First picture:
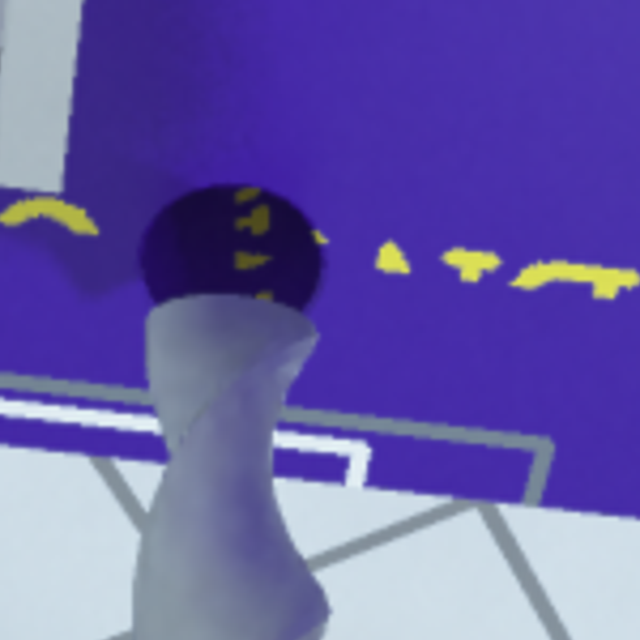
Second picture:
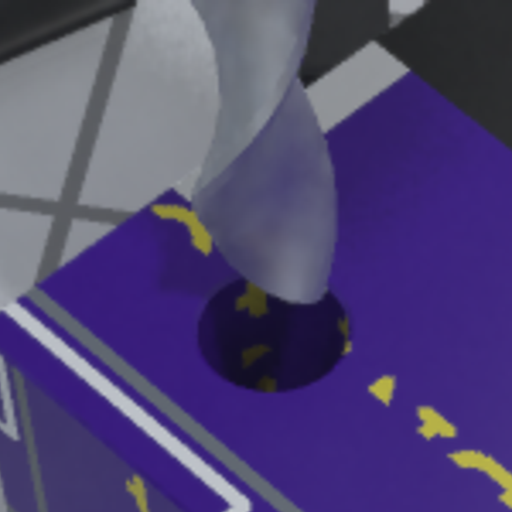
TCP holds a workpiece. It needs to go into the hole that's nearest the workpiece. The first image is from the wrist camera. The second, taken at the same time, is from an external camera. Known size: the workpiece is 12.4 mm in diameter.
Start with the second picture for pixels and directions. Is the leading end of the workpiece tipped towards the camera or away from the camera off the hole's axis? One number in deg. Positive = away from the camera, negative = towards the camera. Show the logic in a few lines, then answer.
If it were straight, the workpiece would be seen about 39° from end-on
It's seen about 39° from end-on
Its back end leans 39 - 39 = 0°
Answer: 0
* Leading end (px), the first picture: [231, 328]
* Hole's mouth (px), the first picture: [231, 267]
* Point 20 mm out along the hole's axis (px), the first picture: [231, 421]
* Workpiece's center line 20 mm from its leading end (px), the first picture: [231, 493]
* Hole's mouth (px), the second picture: [272, 328]
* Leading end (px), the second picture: [269, 261]
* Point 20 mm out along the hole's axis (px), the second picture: [258, 181]
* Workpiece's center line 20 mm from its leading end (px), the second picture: [254, 108]
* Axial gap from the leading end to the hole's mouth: 8.9 mm
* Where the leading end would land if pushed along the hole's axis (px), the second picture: [275, 325]
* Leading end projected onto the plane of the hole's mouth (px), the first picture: [231, 262]
